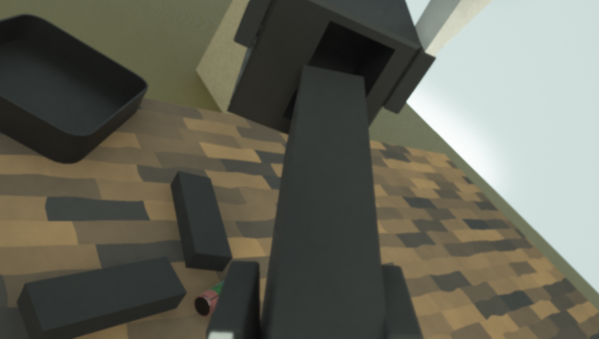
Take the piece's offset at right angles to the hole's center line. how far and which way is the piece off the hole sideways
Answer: 5.0 mm left
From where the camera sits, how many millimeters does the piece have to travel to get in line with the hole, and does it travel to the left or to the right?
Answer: 5.0 mm, to the right
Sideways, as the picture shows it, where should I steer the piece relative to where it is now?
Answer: Further right
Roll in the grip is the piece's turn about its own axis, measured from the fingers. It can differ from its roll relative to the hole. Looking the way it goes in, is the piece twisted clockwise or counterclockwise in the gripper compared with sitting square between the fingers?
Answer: It's twisted clockwise in the gripper.
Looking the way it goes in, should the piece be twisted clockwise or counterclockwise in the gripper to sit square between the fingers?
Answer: It should be twisted counterclockwise in the gripper.
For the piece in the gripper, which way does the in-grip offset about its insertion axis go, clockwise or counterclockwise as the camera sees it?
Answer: clockwise
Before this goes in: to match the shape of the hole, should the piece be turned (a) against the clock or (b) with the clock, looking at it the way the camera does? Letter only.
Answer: b
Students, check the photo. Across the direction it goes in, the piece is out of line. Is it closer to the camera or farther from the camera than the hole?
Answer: Farther
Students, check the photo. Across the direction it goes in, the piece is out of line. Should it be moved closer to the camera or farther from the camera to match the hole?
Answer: Closer
